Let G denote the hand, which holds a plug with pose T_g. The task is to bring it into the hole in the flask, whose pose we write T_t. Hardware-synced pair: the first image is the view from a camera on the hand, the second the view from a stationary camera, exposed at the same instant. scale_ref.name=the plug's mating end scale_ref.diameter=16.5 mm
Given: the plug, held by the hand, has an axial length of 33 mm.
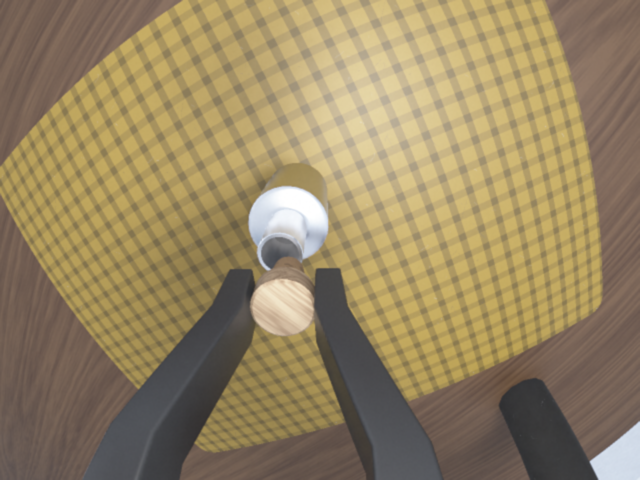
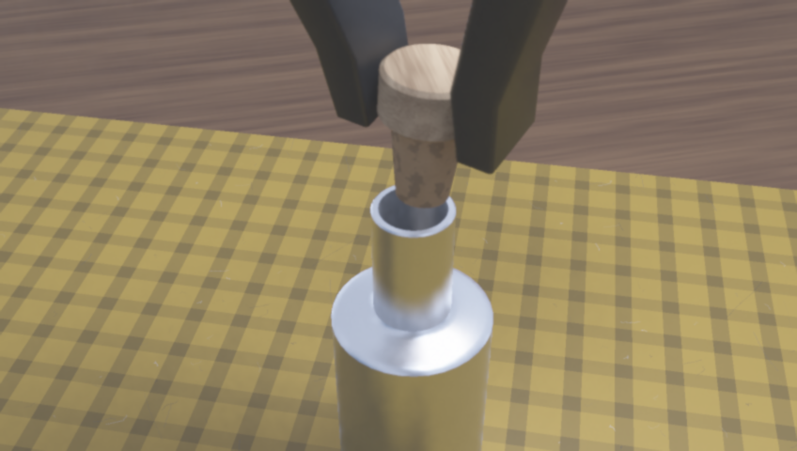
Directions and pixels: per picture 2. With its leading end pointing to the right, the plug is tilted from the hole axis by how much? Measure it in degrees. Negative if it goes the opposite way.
-3
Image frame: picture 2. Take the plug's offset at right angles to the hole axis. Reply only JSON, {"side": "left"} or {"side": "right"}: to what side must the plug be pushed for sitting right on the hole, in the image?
{"side": "left"}
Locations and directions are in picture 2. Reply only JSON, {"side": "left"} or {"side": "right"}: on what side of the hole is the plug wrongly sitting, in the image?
{"side": "right"}
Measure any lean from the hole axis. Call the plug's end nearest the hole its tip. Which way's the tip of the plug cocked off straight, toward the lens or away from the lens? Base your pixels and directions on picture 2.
Toward
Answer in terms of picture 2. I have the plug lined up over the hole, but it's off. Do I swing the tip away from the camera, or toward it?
Away from the camera.
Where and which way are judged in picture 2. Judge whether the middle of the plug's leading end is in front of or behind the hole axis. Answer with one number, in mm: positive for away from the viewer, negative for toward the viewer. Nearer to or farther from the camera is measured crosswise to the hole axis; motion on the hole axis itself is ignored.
-5
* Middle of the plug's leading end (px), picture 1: (288, 270)
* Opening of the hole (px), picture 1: (279, 254)
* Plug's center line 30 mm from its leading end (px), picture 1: (283, 306)
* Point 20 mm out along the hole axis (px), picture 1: (274, 276)
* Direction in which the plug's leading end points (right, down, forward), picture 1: [-0.05, -0.34, 0.94]
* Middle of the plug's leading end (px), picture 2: (422, 191)
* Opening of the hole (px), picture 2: (413, 207)
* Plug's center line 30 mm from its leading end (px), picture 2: (432, 79)
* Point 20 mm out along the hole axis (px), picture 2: (413, 141)
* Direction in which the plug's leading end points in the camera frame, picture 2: [-0.06, 0.78, 0.62]
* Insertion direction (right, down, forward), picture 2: [0.00, 0.76, 0.65]
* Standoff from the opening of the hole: 9 mm
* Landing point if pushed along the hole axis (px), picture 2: (421, 221)
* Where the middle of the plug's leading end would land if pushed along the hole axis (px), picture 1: (290, 260)
